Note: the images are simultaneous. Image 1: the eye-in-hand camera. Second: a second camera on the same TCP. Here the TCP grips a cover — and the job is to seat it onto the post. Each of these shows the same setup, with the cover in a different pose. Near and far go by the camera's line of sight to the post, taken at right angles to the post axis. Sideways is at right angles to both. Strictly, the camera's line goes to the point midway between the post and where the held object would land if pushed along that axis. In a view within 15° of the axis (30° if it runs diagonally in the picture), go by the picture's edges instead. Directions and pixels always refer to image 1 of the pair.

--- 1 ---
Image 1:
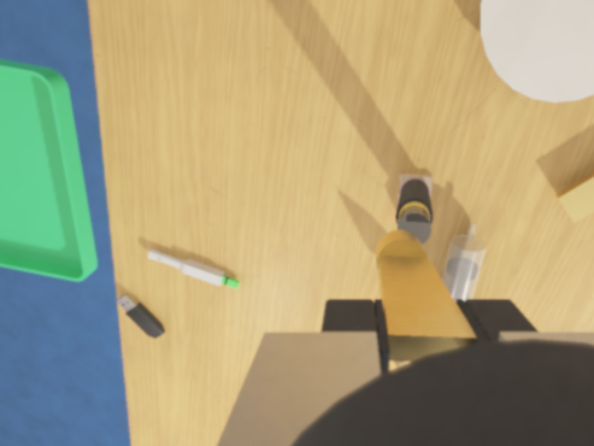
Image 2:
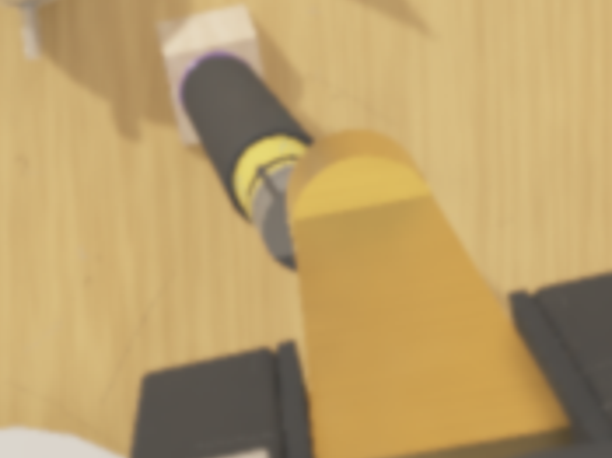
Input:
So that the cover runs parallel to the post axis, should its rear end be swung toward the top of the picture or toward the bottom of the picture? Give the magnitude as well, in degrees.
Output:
0 degrees
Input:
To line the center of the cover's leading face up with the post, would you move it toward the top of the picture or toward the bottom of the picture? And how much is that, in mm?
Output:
6.8 mm up
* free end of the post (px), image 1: (413, 229)

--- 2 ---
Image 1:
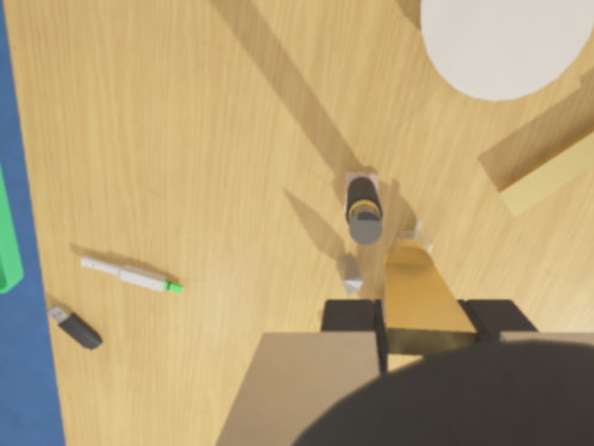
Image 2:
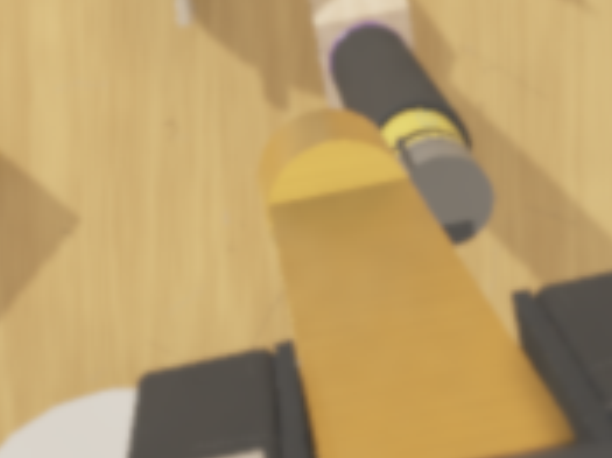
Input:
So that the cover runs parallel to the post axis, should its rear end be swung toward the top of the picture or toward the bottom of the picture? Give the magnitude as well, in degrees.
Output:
4 degrees down
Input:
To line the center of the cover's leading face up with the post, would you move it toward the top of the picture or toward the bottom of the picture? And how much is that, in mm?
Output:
11.1 mm up
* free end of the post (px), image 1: (365, 228)

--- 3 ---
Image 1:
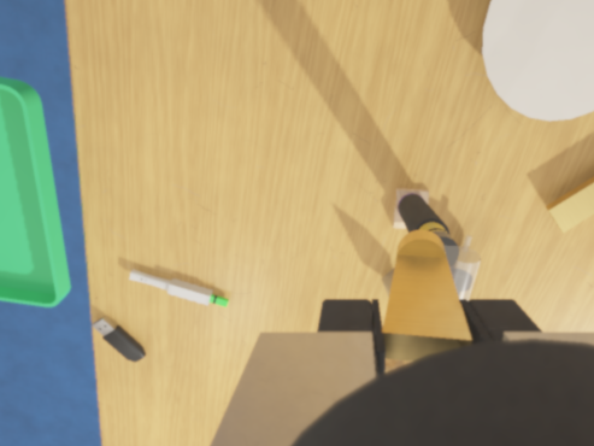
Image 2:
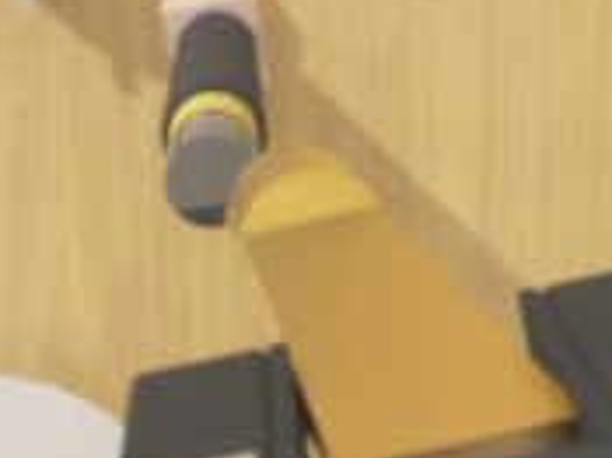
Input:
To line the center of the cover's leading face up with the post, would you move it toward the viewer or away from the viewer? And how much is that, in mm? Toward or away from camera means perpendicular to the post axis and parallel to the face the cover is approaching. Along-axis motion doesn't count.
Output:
8.5 mm away
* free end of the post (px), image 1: (442, 253)

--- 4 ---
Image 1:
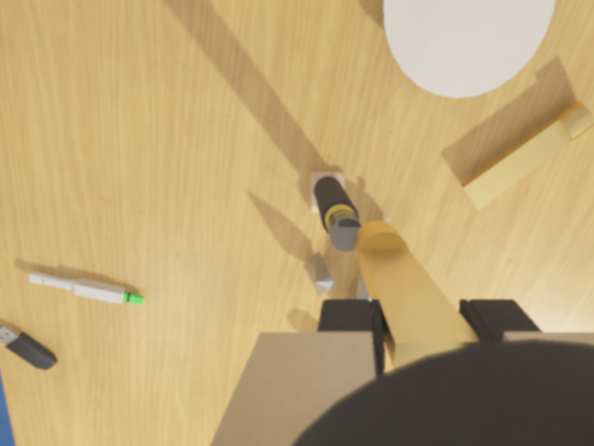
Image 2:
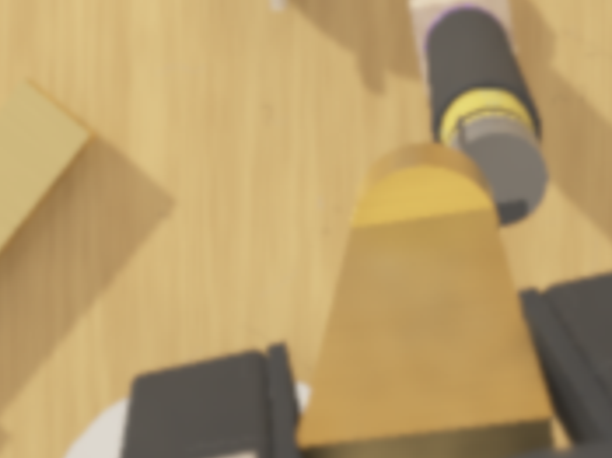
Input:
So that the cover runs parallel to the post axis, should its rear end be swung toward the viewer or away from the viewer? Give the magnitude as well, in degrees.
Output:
2 degrees toward
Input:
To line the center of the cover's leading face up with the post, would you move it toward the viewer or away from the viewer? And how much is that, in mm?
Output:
5.6 mm toward
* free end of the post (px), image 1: (347, 235)
